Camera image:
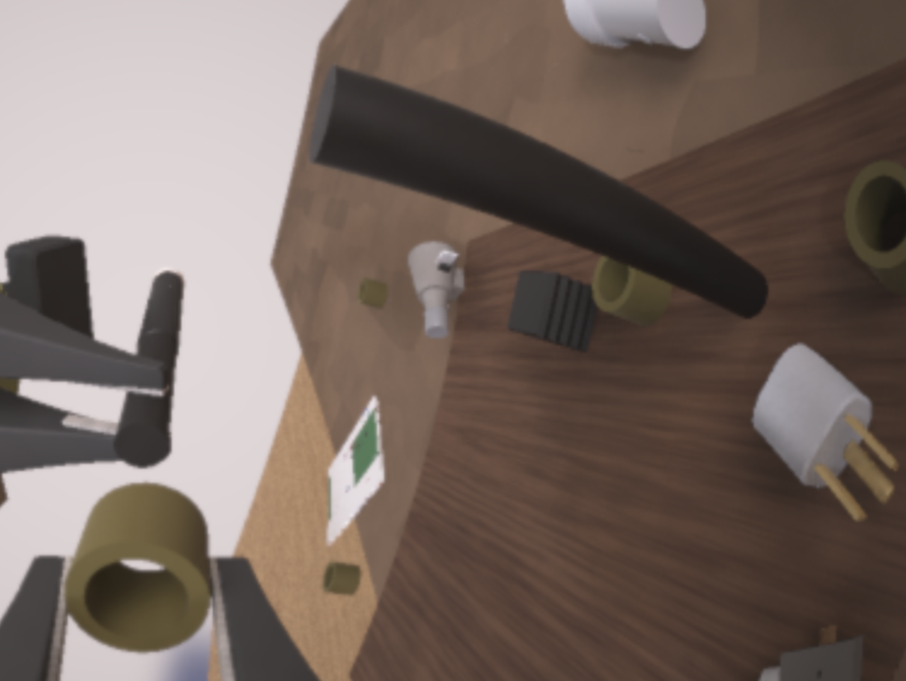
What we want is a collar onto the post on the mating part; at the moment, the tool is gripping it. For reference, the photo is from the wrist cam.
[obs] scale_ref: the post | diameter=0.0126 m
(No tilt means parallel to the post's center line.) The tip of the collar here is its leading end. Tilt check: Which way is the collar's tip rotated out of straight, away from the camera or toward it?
The tip is rotated 11.5° away from the camera.
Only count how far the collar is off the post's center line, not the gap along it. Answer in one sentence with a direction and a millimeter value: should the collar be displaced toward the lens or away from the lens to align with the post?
It should be displaced 3.4 mm toward the lens.
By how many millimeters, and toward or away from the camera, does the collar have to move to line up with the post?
3.4 mm toward the camera.
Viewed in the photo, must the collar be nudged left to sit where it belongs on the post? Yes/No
Yes
